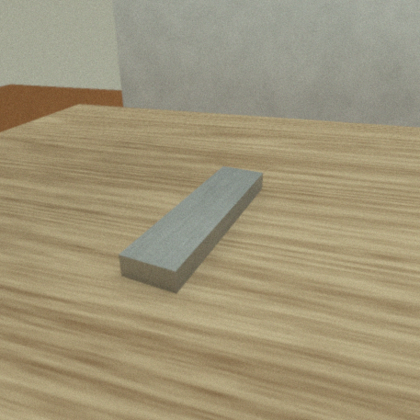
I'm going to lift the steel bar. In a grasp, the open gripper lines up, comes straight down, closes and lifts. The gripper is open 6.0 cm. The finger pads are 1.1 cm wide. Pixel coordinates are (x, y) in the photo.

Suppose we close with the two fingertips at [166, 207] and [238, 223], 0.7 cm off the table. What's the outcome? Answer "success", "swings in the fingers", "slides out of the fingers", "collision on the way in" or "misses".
success
